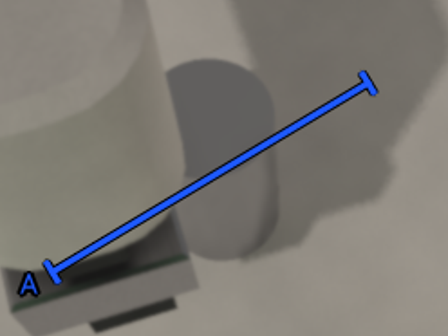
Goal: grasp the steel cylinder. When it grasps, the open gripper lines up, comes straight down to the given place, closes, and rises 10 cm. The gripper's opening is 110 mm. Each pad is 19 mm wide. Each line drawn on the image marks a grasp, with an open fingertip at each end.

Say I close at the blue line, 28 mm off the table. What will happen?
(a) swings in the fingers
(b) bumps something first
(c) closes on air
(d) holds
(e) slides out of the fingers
d
